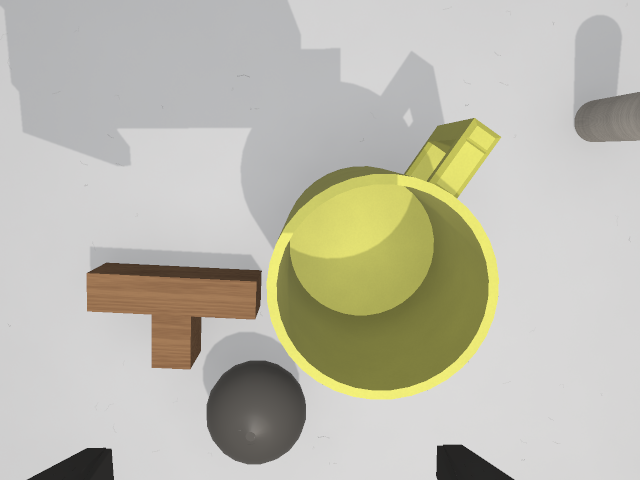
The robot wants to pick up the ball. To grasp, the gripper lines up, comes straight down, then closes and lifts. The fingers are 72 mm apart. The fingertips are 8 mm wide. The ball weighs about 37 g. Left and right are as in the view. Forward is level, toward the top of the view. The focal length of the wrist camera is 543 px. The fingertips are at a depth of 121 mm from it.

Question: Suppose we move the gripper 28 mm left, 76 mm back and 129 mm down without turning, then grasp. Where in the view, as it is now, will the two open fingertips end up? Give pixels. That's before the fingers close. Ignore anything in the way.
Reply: [164, 457] and [314, 455]

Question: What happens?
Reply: It slips out as the fingers close.

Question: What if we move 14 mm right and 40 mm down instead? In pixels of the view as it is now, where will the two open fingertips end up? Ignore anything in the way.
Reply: [211, 386] and [455, 384]

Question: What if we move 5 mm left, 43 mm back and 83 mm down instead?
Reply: [187, 445] and [374, 443]

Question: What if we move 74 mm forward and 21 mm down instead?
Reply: [127, 128] and [427, 126]
